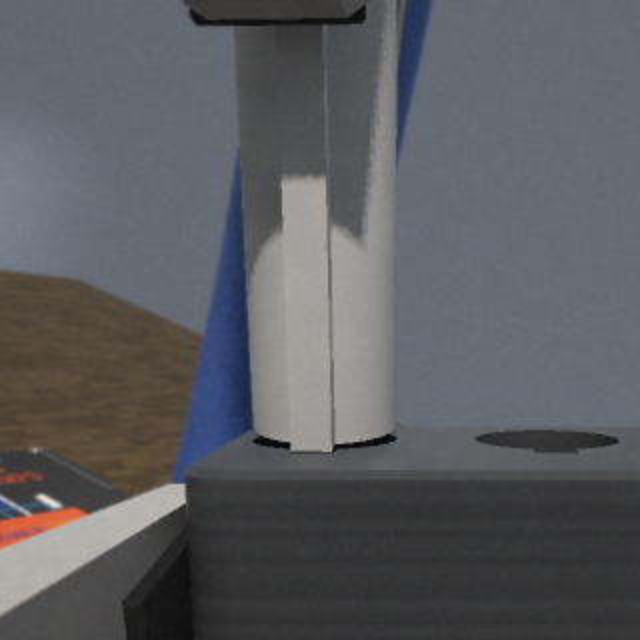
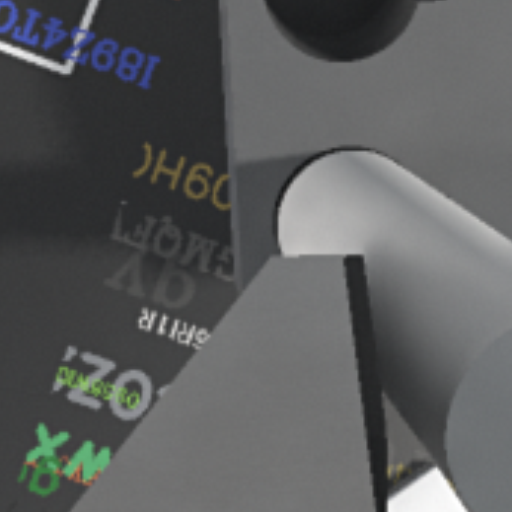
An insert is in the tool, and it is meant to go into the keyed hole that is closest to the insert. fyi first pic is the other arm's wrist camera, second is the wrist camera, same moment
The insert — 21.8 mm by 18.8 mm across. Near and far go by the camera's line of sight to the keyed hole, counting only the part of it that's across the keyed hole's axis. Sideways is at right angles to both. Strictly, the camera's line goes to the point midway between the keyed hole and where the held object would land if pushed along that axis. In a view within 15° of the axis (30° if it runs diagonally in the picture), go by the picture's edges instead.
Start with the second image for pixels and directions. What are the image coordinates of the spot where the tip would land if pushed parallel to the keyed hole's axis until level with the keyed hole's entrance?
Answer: (350, 220)
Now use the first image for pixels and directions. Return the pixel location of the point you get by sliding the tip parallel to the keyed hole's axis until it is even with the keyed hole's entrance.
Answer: (325, 439)
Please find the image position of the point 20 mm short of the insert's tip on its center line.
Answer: (321, 271)
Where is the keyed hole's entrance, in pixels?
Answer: (325, 439)
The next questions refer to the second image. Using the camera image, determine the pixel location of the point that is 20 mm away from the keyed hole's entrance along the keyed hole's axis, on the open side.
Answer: (365, 265)
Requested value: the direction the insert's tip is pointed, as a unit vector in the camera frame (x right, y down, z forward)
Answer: [-0.19, -0.25, 0.95]
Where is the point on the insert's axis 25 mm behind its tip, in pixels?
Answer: (406, 277)
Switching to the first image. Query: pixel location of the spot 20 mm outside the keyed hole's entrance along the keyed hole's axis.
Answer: (321, 286)
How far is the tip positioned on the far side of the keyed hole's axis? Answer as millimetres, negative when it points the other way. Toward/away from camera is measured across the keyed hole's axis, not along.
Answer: -0.1
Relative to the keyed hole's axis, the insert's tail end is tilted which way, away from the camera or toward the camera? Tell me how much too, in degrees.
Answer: toward, 8.2 degrees
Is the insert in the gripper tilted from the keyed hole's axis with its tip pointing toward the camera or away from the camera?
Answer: away
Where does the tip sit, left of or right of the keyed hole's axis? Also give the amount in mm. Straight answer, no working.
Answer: 0.0 mm
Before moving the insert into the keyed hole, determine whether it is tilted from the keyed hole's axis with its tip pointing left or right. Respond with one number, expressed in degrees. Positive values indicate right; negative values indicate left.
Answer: -0.1
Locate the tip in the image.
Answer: (325, 424)
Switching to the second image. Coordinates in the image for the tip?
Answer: (351, 224)
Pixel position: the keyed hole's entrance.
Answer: (348, 220)
